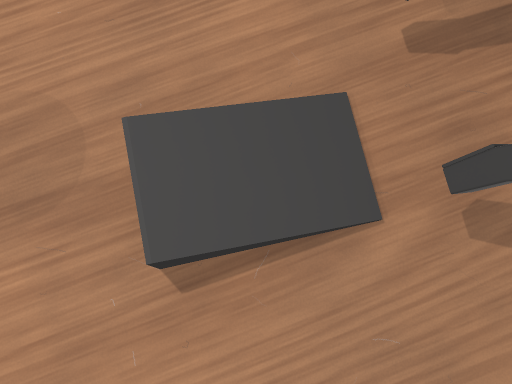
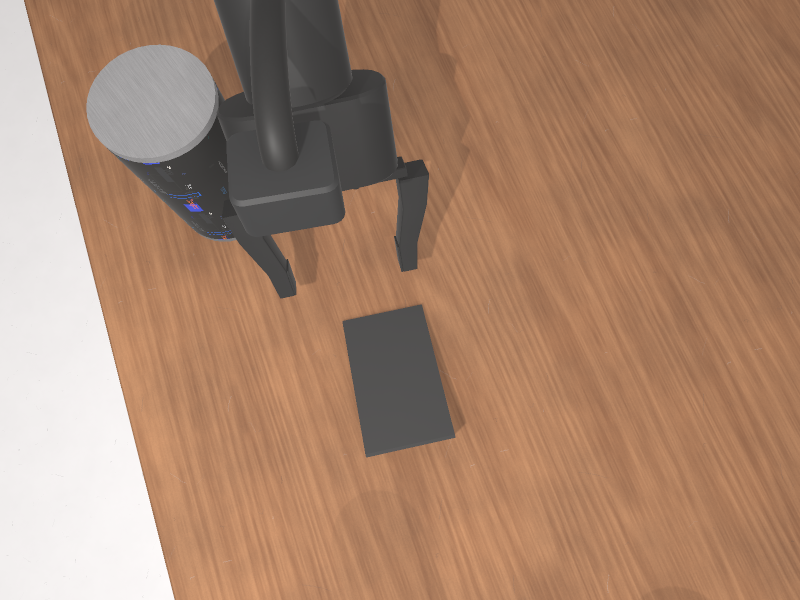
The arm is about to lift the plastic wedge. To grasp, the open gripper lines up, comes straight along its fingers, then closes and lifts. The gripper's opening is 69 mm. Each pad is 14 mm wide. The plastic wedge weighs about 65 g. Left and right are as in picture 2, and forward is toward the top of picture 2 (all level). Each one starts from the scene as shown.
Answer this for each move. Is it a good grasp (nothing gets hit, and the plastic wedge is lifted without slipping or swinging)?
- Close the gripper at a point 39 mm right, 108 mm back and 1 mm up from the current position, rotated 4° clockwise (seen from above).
No
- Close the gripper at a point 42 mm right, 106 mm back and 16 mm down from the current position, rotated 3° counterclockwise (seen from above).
Yes
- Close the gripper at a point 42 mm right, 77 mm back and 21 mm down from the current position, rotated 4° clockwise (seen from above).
No
